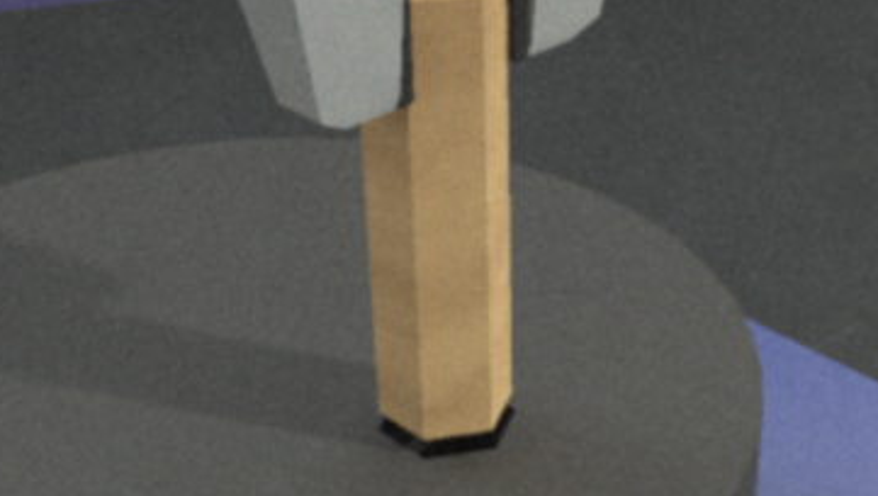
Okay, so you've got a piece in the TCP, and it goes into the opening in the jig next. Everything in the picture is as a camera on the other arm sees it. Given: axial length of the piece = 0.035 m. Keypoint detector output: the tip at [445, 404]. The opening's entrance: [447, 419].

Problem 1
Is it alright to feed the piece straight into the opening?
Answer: Yes. It's lined up and straight, so push it straight in.
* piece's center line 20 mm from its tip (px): [437, 176]
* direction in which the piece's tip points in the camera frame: [0.02, 0.80, 0.59]
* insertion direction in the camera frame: [0.02, 0.80, 0.59]
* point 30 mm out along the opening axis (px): [432, 65]
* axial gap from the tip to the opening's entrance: 1.5 mm
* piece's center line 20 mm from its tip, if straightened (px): [436, 176]
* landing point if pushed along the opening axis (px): [446, 420]
